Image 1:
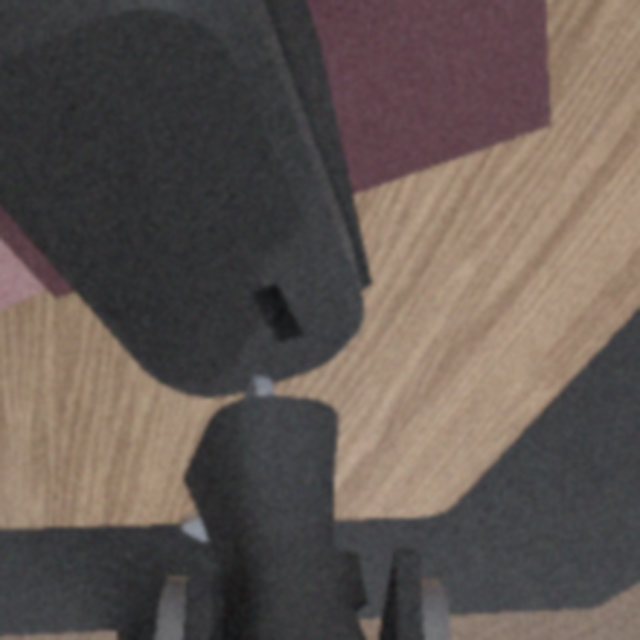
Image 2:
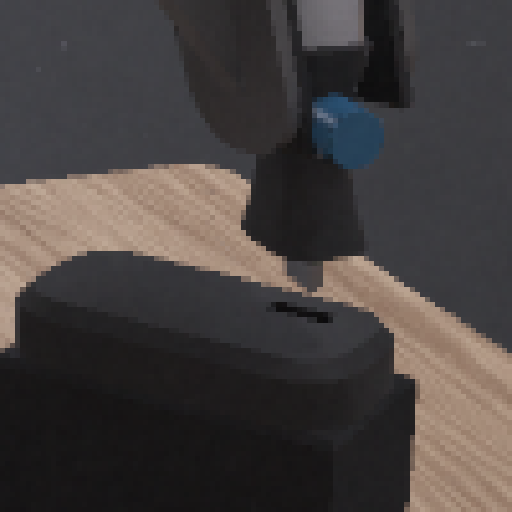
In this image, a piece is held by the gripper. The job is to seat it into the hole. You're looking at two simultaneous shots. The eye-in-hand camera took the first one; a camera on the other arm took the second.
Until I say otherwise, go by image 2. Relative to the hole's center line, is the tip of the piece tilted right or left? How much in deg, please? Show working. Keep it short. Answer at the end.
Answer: Tip at [302, 282]
30 mm back along its center line: [304, 46]
If it were straight, that would be at [314, 49]
The difference has a component of 9.9 px left
At about 8.59 px/mm, that's 9.9 / 8.59 = 1.2 mm
Its rear end leans asin(1.2 / 30) = 2° that way, so its tip points right
So: right, 2 degrees

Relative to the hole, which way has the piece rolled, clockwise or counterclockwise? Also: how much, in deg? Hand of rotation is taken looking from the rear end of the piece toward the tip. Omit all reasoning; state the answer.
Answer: clockwise, 37 degrees

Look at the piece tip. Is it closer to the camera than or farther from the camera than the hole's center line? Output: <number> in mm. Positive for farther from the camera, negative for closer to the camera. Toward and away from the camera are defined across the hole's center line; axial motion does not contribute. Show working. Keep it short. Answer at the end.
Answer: Image 2: tip at [302, 282], hole at [301, 312]
Image 1: tip at [250, 398], hole at [277, 315]
Let g be the gap along the axis, d the offset away from image 2's camera, and s the offset to the right in image 2
s ≈ 0.0 mm
In image 2 it looks 3.7 mm out along the axis: 0.92 g + 0.39 d = 3.7
In image 1 it looks -3.9 mm across the axis (right is positive): 0.79 d + 0.61 s = -3.9
Solving: g = 6.1 mm, d = -4.9 mm
So: -4.9

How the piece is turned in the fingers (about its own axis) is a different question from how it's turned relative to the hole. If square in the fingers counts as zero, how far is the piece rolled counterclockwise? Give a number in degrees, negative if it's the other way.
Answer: -20

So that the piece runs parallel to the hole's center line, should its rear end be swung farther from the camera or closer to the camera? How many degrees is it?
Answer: closer, 2 degrees

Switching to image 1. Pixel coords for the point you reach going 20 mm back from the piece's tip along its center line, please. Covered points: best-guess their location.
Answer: [281, 591]

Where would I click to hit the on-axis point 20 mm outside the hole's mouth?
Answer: [312, 509]

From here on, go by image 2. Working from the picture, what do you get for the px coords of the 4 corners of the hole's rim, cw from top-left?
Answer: [266, 307], [275, 301], [336, 316], [326, 323]

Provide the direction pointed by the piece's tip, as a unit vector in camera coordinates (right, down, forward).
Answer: [-0.09, 0.91, 0.40]

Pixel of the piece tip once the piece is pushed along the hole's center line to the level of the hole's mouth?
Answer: [300, 327]

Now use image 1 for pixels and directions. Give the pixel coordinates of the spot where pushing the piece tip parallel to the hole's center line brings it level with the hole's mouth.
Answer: [240, 342]
